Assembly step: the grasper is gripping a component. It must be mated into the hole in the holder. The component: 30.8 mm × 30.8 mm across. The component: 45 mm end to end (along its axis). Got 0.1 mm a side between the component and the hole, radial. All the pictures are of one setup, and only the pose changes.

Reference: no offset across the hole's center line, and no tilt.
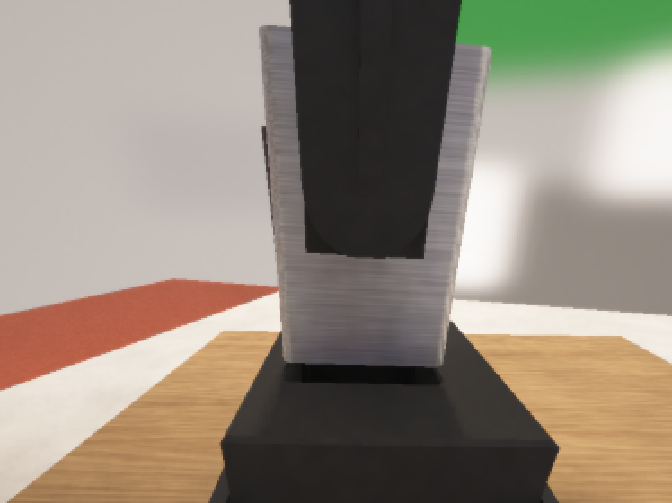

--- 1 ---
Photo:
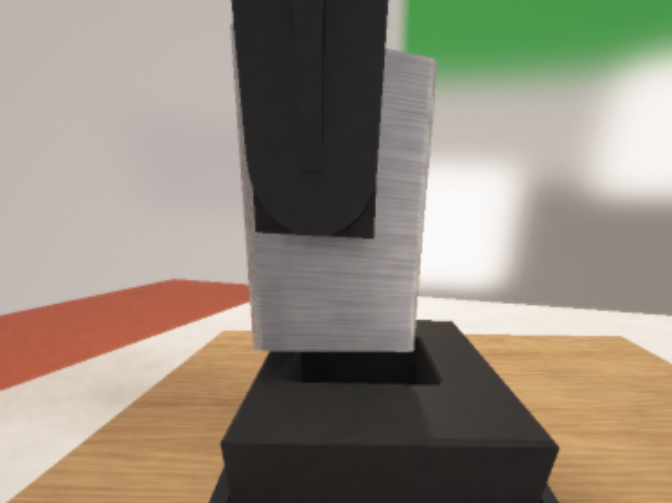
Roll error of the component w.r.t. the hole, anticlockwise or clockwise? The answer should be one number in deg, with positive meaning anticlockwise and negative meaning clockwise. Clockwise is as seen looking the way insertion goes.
+9
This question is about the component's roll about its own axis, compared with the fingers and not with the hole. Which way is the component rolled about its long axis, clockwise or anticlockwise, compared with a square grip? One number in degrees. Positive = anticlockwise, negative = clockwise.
+12
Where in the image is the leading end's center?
(329, 339)
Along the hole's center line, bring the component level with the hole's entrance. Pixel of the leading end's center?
(329, 352)
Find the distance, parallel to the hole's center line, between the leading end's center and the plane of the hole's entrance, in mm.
3.1 mm

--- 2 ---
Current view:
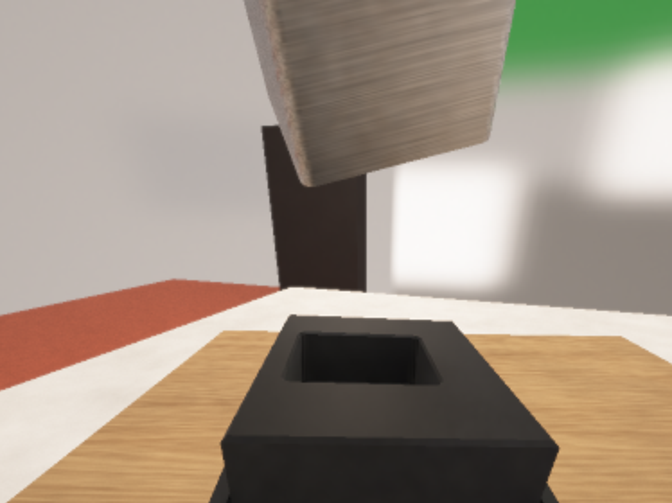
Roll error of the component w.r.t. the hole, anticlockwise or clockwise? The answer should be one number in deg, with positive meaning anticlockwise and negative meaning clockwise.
+14
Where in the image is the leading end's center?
(370, 114)
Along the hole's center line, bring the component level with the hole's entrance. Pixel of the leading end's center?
(361, 354)
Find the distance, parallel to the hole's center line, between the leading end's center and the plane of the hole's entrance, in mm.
42.7 mm

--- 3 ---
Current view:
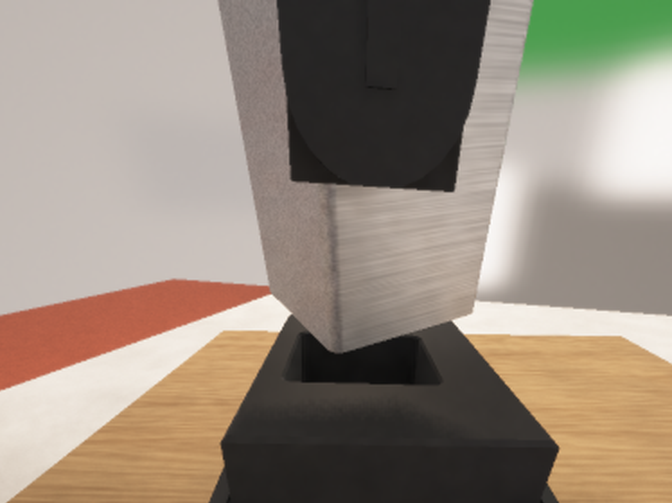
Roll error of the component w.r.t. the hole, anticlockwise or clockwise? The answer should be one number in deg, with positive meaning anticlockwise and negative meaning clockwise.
+29
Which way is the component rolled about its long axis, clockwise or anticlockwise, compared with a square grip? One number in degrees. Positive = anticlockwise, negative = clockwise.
+27
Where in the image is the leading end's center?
(367, 300)
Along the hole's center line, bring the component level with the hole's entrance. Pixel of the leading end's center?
(364, 361)
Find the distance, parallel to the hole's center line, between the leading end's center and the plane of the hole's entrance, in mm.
12.9 mm

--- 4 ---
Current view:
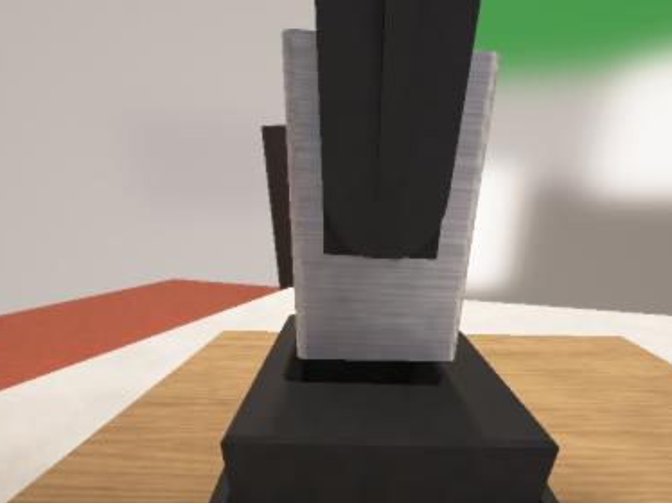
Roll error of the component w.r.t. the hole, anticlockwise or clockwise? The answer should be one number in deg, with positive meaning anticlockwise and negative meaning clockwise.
+3
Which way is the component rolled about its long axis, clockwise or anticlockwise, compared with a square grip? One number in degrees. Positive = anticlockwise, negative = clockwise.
0
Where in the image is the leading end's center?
(371, 339)
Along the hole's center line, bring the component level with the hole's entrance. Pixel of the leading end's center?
(370, 353)
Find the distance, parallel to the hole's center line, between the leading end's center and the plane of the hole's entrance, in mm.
3.4 mm

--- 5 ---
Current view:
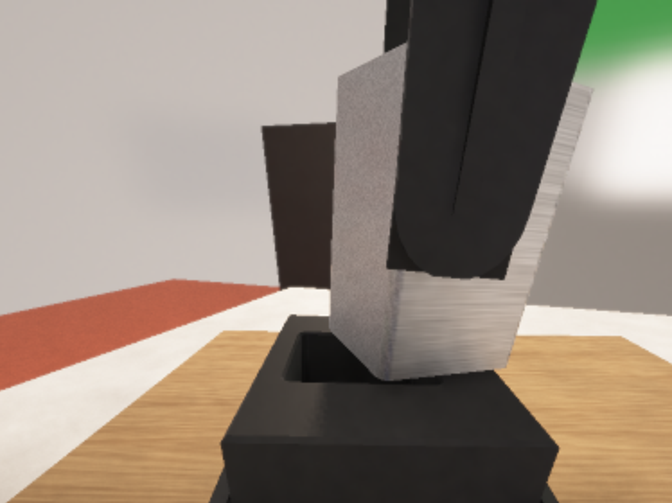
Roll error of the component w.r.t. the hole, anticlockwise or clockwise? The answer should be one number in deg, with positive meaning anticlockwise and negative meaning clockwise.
+21
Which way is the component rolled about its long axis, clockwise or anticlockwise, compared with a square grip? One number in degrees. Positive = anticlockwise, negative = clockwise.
+21
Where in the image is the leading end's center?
(412, 345)
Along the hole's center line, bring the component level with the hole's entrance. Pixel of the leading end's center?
(411, 356)
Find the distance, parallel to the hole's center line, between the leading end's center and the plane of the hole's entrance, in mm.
2.6 mm

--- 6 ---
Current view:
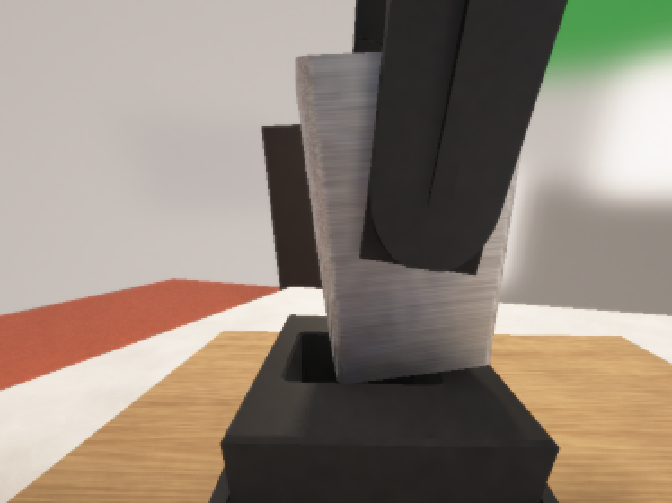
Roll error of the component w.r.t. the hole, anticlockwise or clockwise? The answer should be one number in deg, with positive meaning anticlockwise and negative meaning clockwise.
+6
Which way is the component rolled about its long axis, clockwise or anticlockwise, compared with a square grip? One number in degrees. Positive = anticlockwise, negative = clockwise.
0
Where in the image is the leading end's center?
(399, 342)
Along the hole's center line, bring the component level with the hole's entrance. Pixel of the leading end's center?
(398, 356)
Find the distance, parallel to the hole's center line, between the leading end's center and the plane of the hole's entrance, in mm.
3.3 mm

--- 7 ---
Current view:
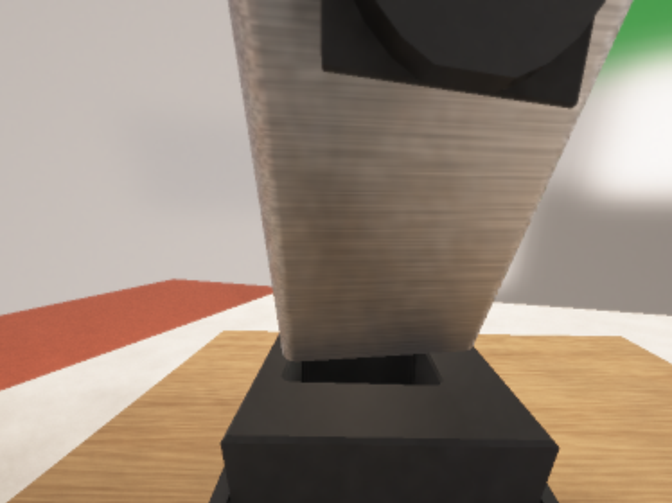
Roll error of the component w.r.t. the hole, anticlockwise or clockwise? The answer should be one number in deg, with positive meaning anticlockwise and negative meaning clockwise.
+9
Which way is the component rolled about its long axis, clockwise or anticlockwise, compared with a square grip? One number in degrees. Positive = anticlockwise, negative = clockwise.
-1
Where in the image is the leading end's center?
(368, 290)
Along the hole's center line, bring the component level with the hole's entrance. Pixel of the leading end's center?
(364, 378)
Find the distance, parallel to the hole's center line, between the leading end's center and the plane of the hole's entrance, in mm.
16.7 mm
